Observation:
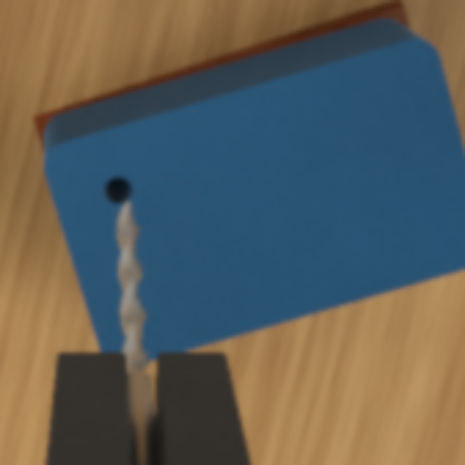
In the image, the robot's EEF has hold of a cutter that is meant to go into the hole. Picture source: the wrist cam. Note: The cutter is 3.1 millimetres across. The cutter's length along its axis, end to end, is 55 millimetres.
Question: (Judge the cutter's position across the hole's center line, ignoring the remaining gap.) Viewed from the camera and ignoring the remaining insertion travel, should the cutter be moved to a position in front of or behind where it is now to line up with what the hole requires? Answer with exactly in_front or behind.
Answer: behind
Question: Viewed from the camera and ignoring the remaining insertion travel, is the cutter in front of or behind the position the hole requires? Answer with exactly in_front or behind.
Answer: in_front
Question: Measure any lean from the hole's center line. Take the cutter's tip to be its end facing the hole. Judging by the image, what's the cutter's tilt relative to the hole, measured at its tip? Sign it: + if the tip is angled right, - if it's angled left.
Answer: 4.2°
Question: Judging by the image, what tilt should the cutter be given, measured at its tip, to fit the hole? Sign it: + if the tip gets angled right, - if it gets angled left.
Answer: -4.2°
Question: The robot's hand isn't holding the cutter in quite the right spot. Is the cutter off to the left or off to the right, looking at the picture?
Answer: It's off to the right.
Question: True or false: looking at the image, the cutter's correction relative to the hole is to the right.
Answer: False
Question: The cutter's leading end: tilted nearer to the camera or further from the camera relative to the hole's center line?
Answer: nearer
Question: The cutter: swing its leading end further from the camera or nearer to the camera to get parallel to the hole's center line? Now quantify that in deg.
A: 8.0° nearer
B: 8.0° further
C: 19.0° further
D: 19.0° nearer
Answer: C
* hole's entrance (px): (118, 190)
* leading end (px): (127, 211)
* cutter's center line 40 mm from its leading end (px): (141, 445)
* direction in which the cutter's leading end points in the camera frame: [0.00, -0.46, 0.89]
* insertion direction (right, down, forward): [-0.02, -0.14, 0.99]
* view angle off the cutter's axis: 36.4°
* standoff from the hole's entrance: 22.9 mm
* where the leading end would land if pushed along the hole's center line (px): (119, 164)
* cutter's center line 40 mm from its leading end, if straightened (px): (149, 329)
